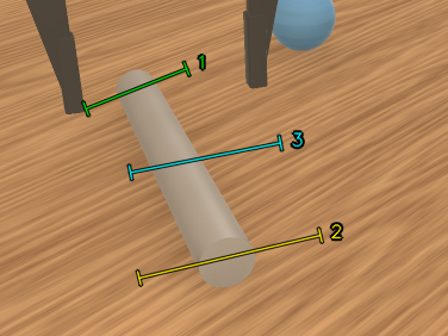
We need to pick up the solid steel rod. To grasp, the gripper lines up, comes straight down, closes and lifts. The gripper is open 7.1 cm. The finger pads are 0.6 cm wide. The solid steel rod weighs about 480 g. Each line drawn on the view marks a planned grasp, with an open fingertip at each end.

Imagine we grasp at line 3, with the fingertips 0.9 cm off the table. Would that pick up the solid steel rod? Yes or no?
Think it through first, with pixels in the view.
Open fingertips: [130, 172] and [280, 142]
Way in: clear.
The fingers overlap it by 1.3 cm from their tips.
Width at the pads: 2.0 cm
Once gripped, the pads press on it head-on.
Weight: about 480 g
Center of mass: [173, 159], 0.1 cm horizontally from the middle of where it's gripped
The pads can hold that.
Answer: Yes
